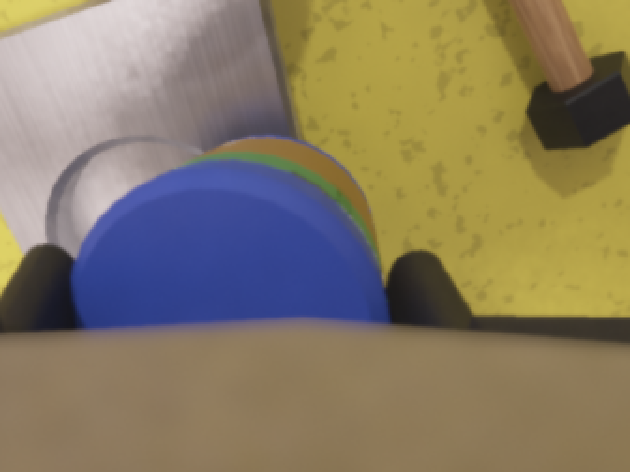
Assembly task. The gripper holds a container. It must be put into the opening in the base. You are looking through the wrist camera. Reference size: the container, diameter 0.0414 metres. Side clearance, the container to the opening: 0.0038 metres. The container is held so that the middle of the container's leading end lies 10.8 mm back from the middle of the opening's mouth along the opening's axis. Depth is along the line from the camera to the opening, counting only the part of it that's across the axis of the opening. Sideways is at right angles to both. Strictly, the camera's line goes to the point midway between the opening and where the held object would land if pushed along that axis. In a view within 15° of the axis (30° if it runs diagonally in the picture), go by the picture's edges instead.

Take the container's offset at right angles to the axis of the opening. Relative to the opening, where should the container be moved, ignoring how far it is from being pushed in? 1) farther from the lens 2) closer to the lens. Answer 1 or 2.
1
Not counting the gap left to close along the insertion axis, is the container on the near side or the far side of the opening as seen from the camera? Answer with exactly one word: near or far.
near
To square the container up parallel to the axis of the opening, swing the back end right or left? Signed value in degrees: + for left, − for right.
-8
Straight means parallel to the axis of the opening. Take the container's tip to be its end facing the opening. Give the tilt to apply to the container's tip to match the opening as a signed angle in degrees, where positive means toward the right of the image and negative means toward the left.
-8°
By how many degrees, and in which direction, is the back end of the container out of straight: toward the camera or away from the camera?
7°, toward the camera
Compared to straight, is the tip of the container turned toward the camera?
No
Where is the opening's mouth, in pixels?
(155, 249)
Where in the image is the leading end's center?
(268, 240)
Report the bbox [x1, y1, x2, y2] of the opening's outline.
[53, 145, 259, 335]
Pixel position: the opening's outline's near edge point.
(187, 154)
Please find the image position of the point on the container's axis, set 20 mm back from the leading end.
(249, 275)
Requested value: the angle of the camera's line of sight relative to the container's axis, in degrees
19
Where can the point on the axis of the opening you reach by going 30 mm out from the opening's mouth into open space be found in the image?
(111, 323)
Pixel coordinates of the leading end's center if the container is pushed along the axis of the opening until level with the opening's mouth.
(271, 219)
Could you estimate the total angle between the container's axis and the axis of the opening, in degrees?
10
